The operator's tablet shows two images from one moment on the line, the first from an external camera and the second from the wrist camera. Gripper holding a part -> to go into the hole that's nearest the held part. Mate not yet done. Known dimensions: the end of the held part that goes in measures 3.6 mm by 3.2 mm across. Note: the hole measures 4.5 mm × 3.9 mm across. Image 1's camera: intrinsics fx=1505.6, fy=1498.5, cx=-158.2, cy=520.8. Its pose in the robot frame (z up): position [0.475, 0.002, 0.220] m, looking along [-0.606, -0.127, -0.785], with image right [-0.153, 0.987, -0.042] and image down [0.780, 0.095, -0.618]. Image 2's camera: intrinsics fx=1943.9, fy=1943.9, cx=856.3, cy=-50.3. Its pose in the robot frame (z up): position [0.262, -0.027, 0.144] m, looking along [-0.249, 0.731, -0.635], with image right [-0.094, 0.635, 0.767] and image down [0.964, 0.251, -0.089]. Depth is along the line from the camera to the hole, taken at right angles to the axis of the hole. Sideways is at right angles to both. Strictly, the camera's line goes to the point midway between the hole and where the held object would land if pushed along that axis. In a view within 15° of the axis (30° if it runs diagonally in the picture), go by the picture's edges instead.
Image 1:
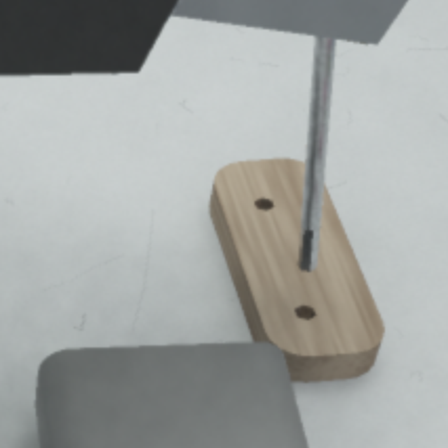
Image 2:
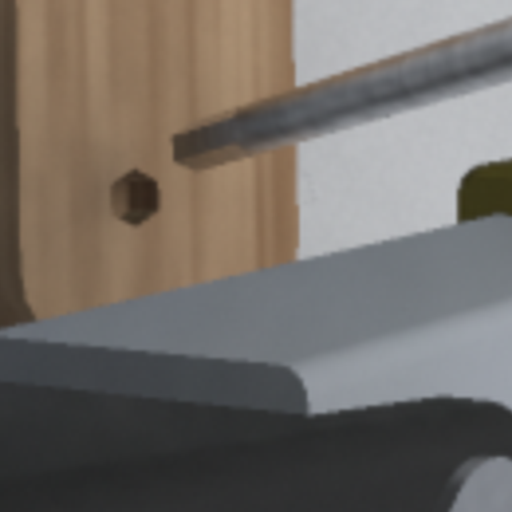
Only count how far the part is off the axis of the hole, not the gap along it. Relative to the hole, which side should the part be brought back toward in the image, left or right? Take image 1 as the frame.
Right

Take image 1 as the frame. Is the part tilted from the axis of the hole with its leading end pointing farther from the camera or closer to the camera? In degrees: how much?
4 degrees closer

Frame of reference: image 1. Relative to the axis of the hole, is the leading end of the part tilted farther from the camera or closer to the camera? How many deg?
4 degrees closer

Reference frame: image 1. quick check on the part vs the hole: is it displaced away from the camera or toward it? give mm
away from the camera, 3.1 mm

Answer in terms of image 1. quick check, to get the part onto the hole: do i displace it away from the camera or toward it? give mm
toward the camera, 3.1 mm

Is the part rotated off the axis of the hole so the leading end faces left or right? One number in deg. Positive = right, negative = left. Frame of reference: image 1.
+8

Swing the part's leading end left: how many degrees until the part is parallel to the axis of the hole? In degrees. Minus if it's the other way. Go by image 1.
+8
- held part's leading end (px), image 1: [307, 267]
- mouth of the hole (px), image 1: [305, 312]
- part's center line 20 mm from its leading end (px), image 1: [314, 180]
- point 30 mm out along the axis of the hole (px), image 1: [338, 193]
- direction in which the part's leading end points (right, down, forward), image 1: [0.15, 0.69, 0.70]
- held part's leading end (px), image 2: [192, 147]
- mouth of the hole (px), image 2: [135, 197]
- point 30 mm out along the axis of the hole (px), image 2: [377, 194]
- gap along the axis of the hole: 8.7 mm
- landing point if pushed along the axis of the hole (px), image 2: [128, 150]
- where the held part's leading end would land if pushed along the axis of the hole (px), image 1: [298, 300]

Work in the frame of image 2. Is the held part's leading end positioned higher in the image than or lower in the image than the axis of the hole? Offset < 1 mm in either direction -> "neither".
higher

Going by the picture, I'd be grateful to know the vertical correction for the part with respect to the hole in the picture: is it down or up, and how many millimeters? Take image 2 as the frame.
Down, 3.6 mm

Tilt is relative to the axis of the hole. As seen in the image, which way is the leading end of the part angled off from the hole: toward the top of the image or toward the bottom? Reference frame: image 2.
bottom
